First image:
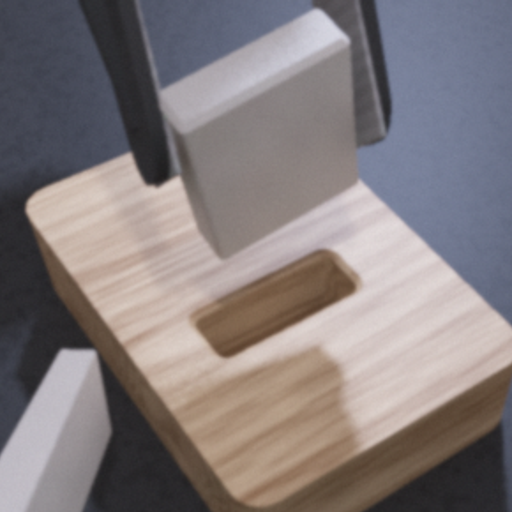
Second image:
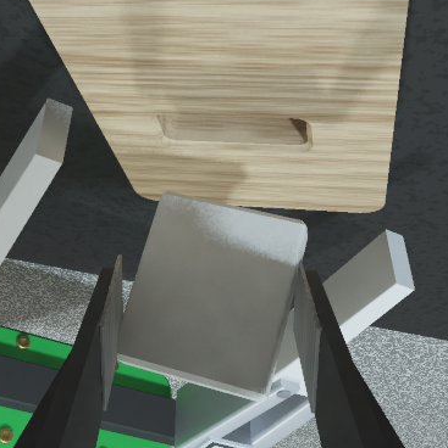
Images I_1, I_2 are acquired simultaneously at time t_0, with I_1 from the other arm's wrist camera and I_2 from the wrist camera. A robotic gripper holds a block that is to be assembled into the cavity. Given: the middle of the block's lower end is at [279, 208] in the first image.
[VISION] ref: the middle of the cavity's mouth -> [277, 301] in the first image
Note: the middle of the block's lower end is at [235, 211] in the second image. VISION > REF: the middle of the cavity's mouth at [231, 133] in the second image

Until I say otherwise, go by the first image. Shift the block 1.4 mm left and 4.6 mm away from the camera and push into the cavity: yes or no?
No. That move goes the wrong way. Tilt the block's tail end 5° right and 9° away from the camera, pivoting on its leading end. Move the block 1.4 mm left and 4.6 mm toward the camera. Then guide it straight in.
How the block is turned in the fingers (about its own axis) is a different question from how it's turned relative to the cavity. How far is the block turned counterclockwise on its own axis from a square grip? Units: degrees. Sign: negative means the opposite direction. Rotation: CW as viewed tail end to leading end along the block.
+10
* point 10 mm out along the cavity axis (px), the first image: [274, 264]
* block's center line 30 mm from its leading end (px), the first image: [254, 78]
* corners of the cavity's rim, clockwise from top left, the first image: [189, 317], [327, 249], [361, 285], [222, 358]
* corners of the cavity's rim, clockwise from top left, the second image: [153, 116], [305, 121], [307, 150], [165, 144]
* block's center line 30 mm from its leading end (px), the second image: [192, 366]
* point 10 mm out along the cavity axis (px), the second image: [225, 176]
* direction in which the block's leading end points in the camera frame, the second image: [0.27, -0.91, 0.31]
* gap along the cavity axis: 18.9 mm
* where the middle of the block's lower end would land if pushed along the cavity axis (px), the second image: [246, 126]
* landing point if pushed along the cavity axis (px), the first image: [283, 282]
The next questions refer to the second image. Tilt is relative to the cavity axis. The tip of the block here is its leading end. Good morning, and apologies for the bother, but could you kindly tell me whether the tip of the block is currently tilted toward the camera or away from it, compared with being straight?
Toward
